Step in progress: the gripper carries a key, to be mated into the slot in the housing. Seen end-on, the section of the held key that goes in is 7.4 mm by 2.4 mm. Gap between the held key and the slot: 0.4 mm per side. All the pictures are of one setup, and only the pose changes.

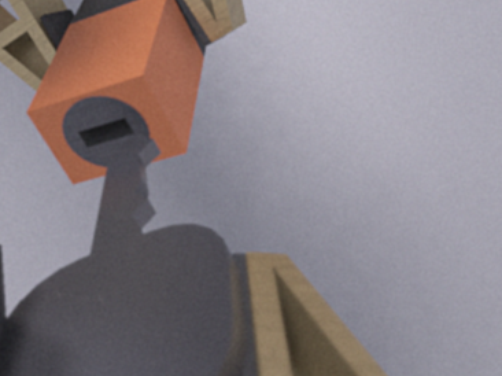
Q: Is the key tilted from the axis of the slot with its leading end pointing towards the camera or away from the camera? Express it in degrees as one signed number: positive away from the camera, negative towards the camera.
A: +10.7
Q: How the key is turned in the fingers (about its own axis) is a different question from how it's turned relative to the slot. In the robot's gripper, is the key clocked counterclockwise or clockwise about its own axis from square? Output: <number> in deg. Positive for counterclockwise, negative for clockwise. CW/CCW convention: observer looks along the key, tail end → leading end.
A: +27.0
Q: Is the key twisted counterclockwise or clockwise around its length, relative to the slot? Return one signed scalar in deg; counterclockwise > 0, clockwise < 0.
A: +1.2
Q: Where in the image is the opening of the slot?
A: [105, 132]
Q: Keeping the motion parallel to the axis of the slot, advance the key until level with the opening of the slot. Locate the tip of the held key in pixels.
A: [140, 134]

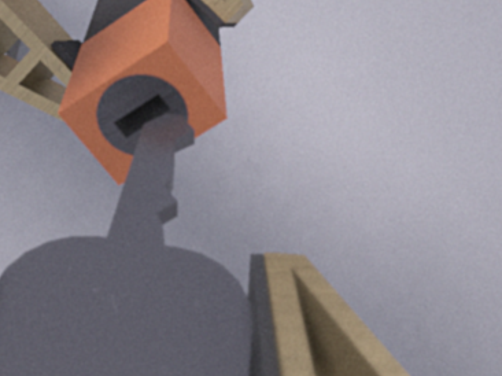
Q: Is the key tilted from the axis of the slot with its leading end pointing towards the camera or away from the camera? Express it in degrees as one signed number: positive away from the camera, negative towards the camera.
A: -8.7
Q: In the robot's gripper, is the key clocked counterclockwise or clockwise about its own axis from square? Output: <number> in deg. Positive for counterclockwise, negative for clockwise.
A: +0.6
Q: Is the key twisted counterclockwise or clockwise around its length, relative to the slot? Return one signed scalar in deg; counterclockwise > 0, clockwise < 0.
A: -37.0
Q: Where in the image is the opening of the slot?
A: [142, 116]
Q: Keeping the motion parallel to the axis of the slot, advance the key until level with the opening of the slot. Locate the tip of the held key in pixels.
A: [173, 114]

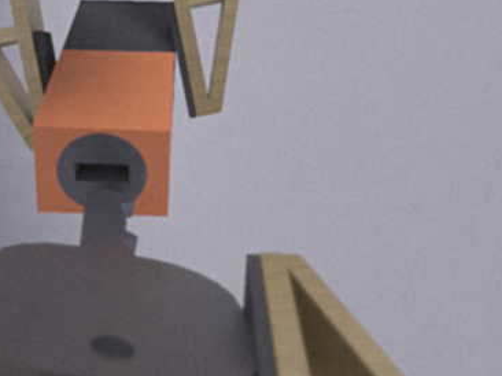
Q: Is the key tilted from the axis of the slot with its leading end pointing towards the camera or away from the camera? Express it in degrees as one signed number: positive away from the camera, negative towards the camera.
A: +19.0
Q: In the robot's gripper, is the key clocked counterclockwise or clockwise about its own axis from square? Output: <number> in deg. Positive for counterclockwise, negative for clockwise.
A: -9.8
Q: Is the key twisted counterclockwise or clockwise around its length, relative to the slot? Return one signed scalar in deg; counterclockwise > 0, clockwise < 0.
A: -10.6
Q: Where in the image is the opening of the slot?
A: [101, 172]
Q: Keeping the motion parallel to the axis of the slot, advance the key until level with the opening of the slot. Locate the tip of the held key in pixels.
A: [111, 194]

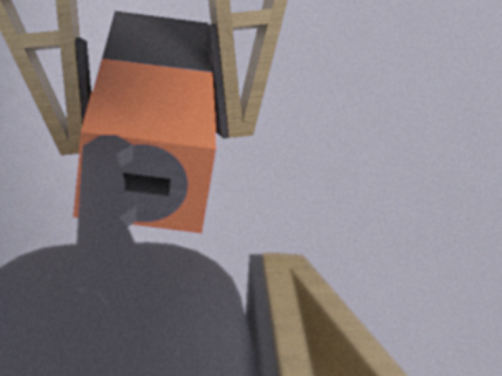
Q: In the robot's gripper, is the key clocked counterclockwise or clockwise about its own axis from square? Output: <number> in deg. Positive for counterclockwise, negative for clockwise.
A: 0.0
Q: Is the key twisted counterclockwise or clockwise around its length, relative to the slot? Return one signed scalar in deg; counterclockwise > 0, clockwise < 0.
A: +6.1
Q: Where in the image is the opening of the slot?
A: [142, 183]
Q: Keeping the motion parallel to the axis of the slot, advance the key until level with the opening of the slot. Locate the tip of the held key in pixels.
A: [109, 140]

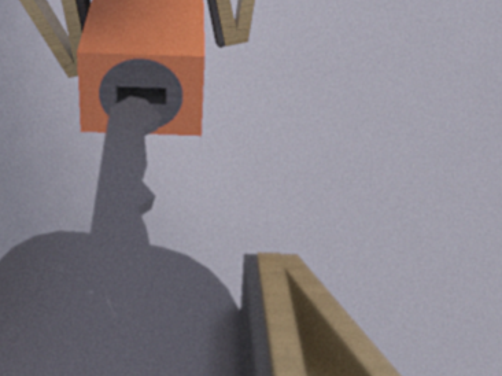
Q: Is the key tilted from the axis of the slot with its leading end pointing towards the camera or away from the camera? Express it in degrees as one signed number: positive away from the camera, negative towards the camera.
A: -7.4
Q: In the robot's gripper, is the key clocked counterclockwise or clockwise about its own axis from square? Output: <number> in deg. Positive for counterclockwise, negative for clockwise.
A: -12.6
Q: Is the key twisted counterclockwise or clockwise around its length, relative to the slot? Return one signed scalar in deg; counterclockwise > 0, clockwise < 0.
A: -12.6
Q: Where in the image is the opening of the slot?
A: [140, 95]
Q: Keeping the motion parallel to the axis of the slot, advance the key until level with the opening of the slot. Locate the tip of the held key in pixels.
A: [141, 63]

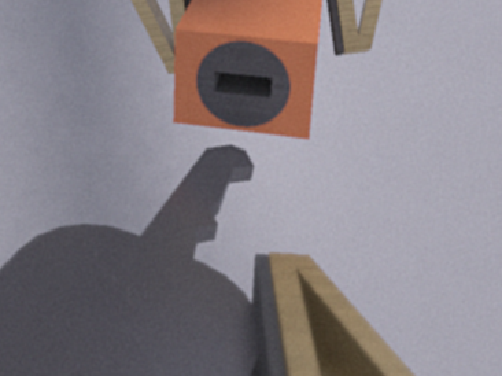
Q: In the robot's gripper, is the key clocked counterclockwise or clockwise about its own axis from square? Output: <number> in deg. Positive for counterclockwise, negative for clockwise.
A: -8.0
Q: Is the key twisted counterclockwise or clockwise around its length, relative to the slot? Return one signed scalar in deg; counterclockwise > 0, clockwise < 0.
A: -8.0
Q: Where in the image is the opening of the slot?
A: [242, 84]
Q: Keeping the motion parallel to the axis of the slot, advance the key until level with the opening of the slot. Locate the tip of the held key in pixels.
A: [239, 143]

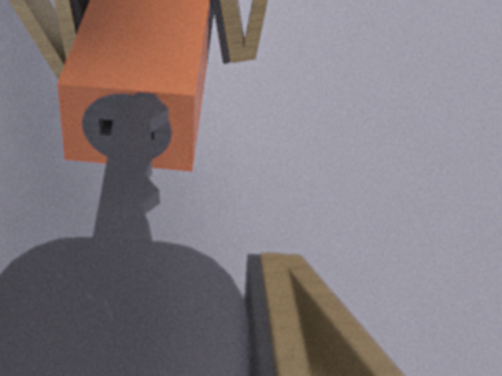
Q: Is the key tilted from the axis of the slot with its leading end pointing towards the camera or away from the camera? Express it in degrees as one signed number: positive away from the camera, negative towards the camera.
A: -1.9
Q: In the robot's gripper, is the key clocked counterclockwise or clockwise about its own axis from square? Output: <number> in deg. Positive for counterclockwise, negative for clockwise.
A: +0.4
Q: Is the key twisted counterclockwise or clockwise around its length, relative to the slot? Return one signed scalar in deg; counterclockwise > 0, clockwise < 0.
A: -0.3
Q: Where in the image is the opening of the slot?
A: [126, 129]
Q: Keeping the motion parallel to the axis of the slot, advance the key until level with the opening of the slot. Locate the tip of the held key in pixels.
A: [146, 93]

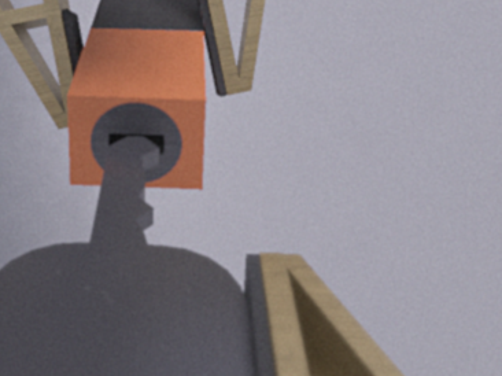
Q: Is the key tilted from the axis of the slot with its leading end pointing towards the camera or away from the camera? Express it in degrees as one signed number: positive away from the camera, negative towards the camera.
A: 0.0
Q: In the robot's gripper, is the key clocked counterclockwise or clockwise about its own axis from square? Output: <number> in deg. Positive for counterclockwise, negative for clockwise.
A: 0.0
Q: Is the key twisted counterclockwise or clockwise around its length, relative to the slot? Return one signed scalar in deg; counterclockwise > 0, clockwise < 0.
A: 0.0
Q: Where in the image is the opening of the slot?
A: [136, 143]
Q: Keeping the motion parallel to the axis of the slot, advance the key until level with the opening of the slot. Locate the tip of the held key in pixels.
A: [136, 143]
